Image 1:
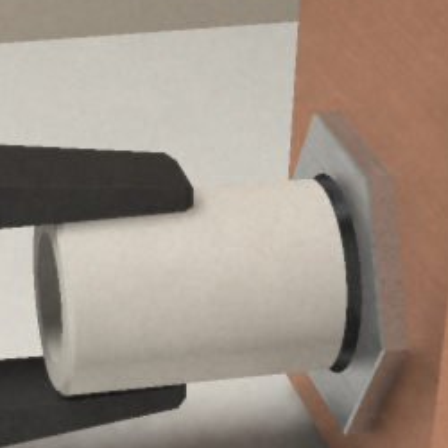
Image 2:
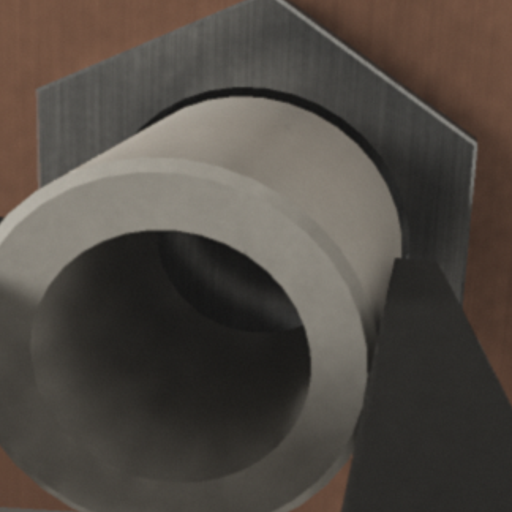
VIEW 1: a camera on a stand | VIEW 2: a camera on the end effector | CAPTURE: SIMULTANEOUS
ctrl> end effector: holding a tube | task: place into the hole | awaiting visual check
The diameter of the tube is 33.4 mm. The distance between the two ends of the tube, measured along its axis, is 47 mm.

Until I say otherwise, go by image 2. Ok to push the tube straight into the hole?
Yes. It's lined up and straight, so guide it straight in.
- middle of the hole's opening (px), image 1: [328, 273]
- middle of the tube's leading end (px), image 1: [315, 274]
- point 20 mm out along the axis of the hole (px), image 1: [218, 283]
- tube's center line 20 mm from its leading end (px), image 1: [204, 284]
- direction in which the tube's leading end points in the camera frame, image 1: [0.96, -0.09, 0.25]
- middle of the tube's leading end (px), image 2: [256, 242]
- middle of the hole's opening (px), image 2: [259, 237]
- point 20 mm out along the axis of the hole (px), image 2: [232, 277]
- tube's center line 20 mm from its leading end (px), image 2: [228, 283]
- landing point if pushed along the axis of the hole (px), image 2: [259, 238]
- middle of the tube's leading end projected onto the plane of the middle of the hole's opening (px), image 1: [328, 273]
